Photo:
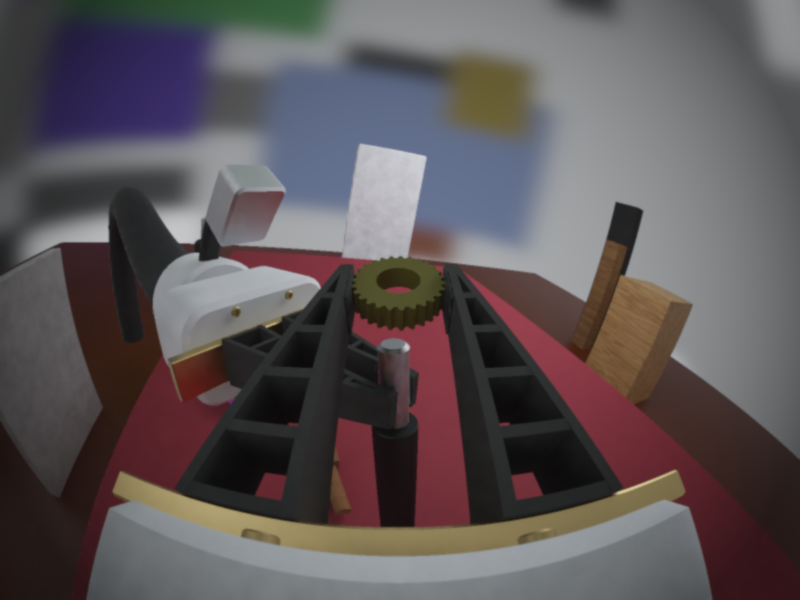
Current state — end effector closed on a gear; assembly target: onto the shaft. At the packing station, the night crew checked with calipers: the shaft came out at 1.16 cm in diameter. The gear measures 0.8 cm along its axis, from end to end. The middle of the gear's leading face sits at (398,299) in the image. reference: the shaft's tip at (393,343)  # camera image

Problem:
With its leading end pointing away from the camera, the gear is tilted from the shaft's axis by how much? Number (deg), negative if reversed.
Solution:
21

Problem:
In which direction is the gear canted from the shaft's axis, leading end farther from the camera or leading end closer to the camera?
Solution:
farther

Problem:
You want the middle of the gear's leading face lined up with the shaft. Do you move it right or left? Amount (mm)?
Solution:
2 mm left

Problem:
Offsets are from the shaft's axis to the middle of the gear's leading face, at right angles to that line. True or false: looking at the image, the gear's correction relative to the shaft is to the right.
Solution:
False

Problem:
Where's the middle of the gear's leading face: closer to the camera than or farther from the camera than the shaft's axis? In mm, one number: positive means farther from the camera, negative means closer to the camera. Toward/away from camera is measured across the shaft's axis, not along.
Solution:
-1

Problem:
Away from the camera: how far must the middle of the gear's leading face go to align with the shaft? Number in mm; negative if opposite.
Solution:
1
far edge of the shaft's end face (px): (393,338)
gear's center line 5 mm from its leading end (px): (398,287)
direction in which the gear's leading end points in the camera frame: [0.00, 0.79, 0.62]
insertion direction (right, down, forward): [0.01, 0.96, 0.29]
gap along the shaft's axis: 17 mm
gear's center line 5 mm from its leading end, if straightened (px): (398,284)
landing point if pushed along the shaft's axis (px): (398,345)
